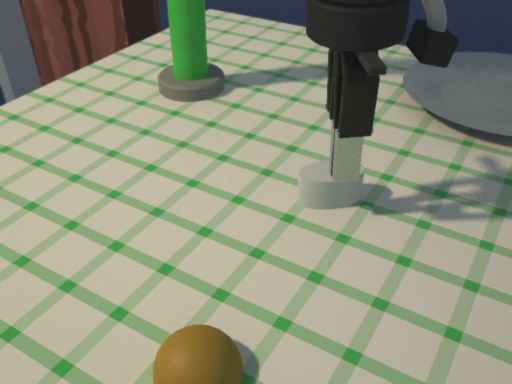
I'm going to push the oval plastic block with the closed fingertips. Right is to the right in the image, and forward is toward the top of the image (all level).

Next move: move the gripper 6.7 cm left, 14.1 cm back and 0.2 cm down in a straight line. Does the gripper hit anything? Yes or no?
No
